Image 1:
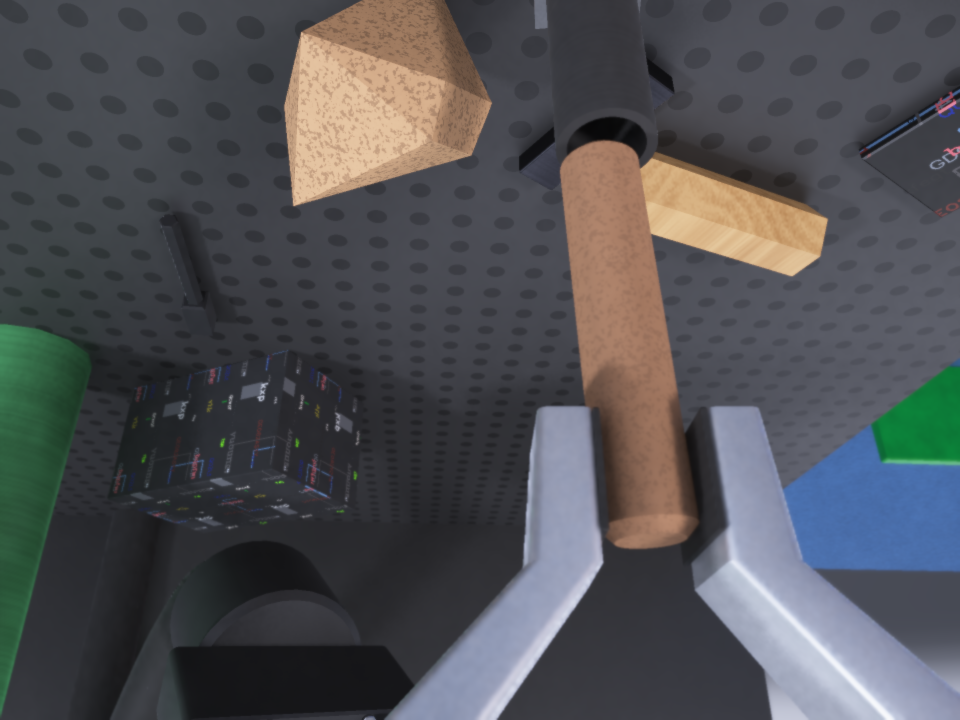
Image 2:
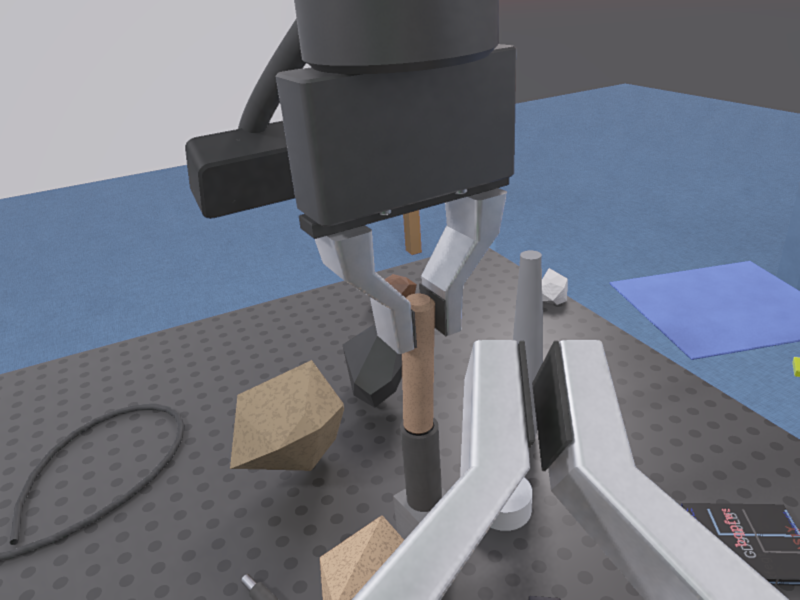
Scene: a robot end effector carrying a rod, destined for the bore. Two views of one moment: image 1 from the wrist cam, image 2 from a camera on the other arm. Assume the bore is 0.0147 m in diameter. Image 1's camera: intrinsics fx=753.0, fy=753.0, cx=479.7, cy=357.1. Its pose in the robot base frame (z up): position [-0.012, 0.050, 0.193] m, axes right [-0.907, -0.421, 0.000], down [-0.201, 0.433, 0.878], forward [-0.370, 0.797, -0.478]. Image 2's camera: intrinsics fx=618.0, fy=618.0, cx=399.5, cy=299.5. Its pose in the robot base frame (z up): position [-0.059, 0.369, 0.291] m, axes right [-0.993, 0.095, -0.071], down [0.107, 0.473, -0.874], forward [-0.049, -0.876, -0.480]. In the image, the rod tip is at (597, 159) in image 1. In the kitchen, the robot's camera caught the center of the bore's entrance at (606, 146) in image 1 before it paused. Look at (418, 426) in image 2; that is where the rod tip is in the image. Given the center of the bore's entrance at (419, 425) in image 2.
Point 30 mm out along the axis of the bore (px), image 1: (621, 281)
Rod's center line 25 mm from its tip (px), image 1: (613, 274)
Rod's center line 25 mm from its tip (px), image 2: (418, 384)
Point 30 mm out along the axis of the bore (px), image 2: (415, 375)
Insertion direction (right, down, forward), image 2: [0.07, 0.87, 0.48]
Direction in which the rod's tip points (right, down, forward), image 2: [0.02, 0.87, 0.50]
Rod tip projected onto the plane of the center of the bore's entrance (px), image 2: (418, 428)
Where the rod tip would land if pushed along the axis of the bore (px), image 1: (597, 153)

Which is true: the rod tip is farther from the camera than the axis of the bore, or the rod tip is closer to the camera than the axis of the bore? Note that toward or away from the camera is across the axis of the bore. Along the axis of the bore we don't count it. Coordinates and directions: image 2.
Closer

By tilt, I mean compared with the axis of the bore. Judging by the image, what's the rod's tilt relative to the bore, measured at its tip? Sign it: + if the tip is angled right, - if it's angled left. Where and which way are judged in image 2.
-3°

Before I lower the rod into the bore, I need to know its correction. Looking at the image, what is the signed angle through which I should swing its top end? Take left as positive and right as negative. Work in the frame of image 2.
3°

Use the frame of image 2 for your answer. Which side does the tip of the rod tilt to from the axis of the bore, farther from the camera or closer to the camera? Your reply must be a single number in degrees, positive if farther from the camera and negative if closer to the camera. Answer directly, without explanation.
1

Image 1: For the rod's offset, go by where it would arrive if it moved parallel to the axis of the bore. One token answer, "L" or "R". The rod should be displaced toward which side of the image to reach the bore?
R

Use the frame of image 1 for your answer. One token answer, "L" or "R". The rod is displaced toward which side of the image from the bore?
L
